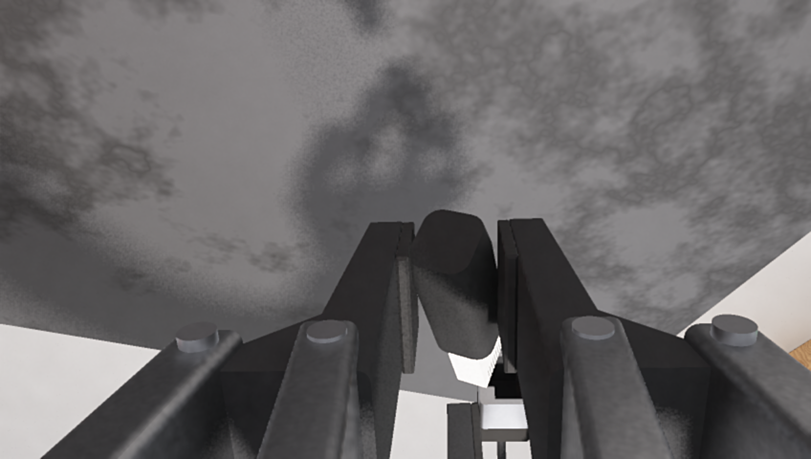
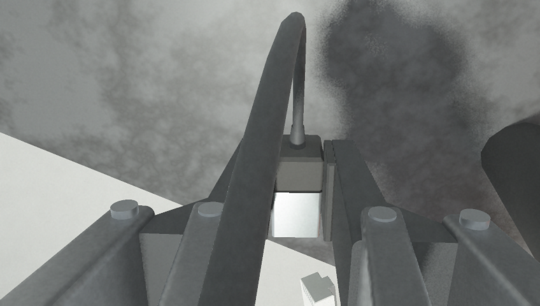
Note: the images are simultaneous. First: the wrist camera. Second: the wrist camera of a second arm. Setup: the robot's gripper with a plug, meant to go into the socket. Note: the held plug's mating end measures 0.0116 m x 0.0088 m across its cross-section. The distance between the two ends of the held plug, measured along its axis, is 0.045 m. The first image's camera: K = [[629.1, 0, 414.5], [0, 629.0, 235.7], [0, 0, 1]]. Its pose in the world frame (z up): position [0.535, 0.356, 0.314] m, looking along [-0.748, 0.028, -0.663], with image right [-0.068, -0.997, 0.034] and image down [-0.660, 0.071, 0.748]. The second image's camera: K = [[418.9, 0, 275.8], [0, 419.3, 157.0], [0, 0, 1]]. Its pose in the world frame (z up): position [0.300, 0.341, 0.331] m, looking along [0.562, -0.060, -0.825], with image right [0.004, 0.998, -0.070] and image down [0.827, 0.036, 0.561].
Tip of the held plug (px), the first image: (481, 360)
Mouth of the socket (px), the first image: (507, 377)
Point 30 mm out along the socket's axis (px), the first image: (513, 316)
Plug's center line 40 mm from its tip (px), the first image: (450, 257)
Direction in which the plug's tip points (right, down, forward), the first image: [0.21, 0.60, 0.77]
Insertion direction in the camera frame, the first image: [0.07, 0.61, 0.79]
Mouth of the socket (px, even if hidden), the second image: (294, 221)
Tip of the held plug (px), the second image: (316, 286)
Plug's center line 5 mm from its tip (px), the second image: (317, 297)
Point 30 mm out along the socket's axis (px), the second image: (292, 288)
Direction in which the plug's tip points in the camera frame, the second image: [-0.15, -0.85, -0.50]
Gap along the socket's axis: 21.8 mm
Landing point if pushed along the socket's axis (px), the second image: (319, 234)
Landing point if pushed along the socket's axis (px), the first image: (479, 400)

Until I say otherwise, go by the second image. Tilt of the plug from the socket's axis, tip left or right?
Left

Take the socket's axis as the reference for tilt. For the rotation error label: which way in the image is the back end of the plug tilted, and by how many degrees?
Right, 8°

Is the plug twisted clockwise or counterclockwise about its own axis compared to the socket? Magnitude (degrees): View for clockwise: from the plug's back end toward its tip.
Clockwise, 22°

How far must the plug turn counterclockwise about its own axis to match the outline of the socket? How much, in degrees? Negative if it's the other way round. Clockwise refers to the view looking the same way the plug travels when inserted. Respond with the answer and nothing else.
+22

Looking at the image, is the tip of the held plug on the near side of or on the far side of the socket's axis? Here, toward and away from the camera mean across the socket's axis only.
Near side

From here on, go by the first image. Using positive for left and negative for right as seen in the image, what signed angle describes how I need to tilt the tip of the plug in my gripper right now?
8°

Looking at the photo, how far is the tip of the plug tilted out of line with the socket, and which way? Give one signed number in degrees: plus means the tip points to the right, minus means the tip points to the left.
8°
